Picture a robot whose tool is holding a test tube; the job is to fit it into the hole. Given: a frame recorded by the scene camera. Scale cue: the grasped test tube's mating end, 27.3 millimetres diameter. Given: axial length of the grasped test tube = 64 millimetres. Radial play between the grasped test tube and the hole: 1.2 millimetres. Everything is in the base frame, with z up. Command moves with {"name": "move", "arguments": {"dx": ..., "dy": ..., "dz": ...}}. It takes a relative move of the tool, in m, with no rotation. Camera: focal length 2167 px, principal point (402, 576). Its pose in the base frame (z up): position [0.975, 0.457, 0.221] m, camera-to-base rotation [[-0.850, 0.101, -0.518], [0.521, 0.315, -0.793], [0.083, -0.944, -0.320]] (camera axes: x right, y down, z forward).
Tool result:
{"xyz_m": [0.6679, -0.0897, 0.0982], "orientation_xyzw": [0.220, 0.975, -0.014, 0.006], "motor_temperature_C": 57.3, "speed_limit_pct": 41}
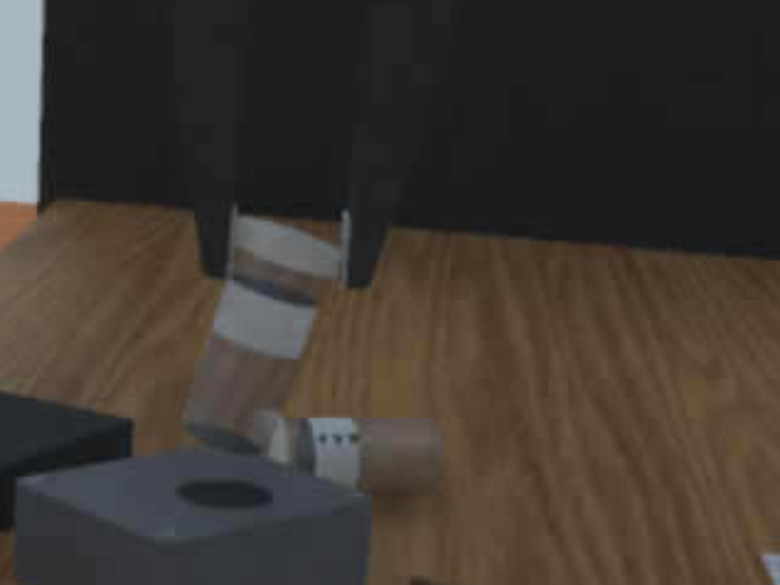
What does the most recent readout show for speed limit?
41%
